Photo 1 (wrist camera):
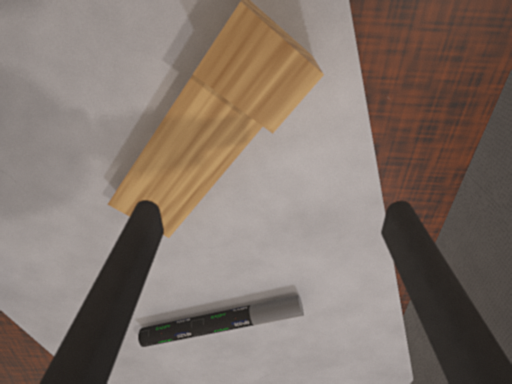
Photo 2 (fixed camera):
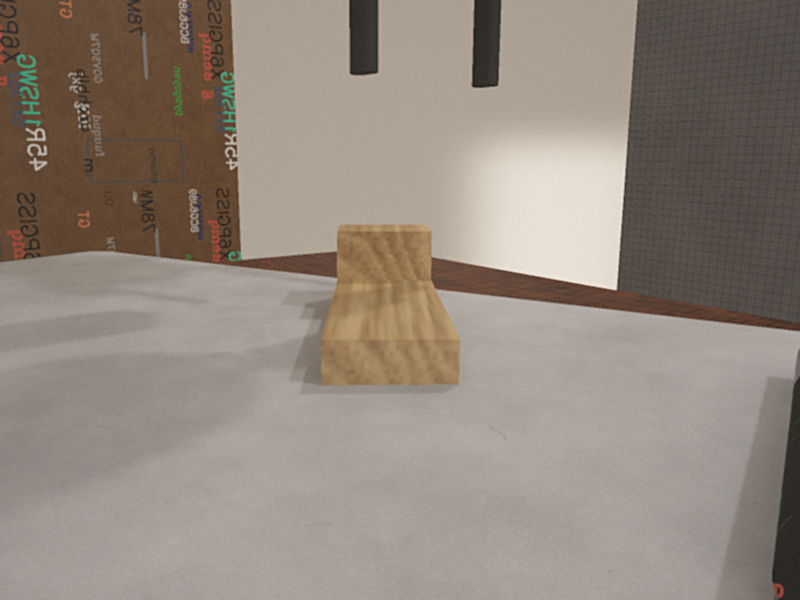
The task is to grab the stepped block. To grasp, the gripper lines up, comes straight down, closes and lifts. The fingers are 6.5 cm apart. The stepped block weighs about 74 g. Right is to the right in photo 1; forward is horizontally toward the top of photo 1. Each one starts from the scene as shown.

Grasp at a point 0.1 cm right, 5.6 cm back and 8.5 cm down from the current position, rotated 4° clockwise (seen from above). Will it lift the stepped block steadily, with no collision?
No.

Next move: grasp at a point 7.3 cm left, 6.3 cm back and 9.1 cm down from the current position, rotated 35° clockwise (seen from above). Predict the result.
It's held firmly, and lifts cleanly.

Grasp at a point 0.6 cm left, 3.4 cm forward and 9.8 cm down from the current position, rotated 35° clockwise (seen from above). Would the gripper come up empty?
No.
